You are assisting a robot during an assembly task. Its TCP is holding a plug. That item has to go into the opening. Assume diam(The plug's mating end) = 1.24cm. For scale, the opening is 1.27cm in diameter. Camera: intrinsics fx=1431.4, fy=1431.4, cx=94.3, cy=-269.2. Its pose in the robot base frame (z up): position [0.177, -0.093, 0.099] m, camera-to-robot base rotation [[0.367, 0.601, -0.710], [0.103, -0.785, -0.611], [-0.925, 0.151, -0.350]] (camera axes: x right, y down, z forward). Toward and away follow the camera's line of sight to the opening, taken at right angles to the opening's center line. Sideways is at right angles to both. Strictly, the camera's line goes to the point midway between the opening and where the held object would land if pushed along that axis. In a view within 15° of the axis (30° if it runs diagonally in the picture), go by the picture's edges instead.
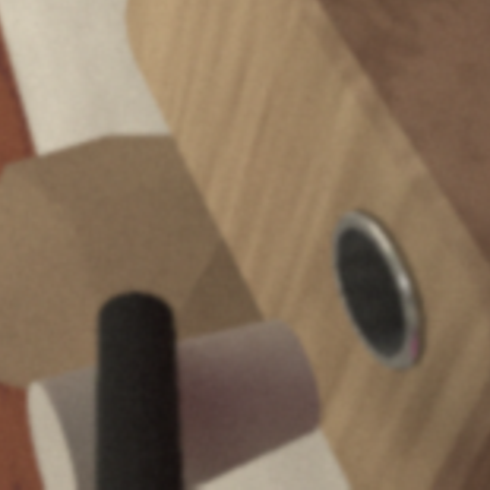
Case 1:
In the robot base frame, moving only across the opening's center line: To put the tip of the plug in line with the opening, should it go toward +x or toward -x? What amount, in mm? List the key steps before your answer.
Move toward the bottom of the picture ≈ -4.8 mm, along [0.92, -0.39, 0.00]
Move away from the viewer ≈ -1.7 mm, along [-0.39, -0.92, 0.00]
x: -4.8 × 0.92 + -1.7 × -0.39 = -3.8 mm
So: 3.8 mm -x
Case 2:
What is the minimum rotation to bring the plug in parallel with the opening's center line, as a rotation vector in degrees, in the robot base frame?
[0, 0, 0]
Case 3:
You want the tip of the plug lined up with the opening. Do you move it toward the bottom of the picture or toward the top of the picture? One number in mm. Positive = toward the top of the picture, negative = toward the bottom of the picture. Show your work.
Tip at (293,375), opening at (369,291)
Gap along the axis ≈ 9.9 mm
Pushed straight in, it lands at (381,344)
Its miss has a component of 53.2 px toward the bottom of the picture
Scale that way ≈ 11.06 px/mm
Offset = 53.2 / 11.06 = 4.8 mm
So: 4.8
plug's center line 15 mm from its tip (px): (151,424)
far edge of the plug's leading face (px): (274,380)
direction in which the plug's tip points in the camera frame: [0.93, -0.15, 0.34]
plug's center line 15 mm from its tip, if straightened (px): (151,424)
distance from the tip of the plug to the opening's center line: 5.1 mm
